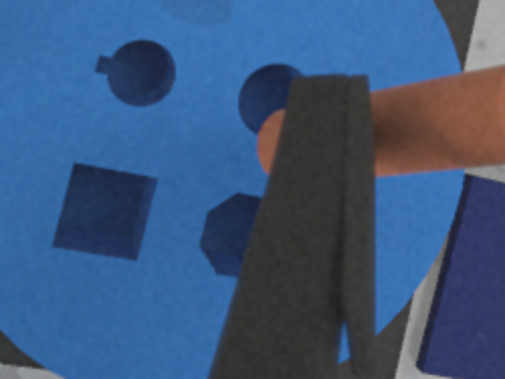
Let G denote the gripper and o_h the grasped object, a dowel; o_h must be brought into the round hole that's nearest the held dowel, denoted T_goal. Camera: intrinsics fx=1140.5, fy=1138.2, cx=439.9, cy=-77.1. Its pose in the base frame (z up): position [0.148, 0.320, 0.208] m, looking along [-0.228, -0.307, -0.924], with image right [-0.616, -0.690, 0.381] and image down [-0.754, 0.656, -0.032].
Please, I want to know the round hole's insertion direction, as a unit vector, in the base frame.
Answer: [-0.07, -0.05, -1.00]
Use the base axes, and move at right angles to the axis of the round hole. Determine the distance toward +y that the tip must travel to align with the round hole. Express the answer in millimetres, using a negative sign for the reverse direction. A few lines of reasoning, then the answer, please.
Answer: Move to the right ≈ 1.3 mm, along [-0.67, -0.74, 0.08]
Move toward the bottom of the picture ≈ -4.5 mm, along [-0.74, 0.67, 0.02]
y: 1.3 × -0.74 + -4.5 × 0.67 = -4.0 mm
So: -4.0
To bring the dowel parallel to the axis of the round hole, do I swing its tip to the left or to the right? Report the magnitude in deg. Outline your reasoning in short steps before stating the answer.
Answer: Tip at (291, 146)
30 mm back along its center line: (404, 129)
If it were straight, that would be at (335, 179)
The difference has a component of 73.2 px to the right
At about 7.89 px/mm, that's 73.2 / 7.89 = 9.3 mm
Its back end leans asin(9.3 / 30) = 18° that way, so its tip points to the left
So: right, 18°
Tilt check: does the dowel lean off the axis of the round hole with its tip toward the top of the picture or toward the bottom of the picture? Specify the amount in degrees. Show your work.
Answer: Tip at (291, 146)
30 mm back along its center line: (404, 129)
If it were straight, that would be at (335, 179)
The difference has a component of 44.4 px toward the top of the picture
At about 8.18 px/mm, that's 44.4 / 8.18 = 5.4 mm
Its back end leans asin(5.4 / 30) = 10° that way, so its tip points toward the bottom of the picture
So: down, 10°
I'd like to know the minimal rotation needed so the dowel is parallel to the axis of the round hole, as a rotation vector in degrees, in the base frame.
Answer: [-21, 4, 1]
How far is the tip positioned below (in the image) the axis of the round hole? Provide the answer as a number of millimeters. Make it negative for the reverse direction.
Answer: 4.5
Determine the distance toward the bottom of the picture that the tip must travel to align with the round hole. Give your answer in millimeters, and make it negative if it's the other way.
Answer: -4.5
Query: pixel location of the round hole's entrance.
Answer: (276, 101)
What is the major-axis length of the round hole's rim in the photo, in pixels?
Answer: 78 px
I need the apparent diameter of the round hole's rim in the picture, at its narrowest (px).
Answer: 74 px
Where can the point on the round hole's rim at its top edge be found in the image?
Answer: (276, 63)
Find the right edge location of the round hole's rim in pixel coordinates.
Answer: (314, 100)
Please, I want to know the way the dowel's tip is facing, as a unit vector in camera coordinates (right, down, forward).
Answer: [-0.58, 0.22, 0.78]
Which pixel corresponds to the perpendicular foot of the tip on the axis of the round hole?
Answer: (300, 115)
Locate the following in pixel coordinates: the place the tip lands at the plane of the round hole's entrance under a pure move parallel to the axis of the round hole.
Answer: (268, 129)
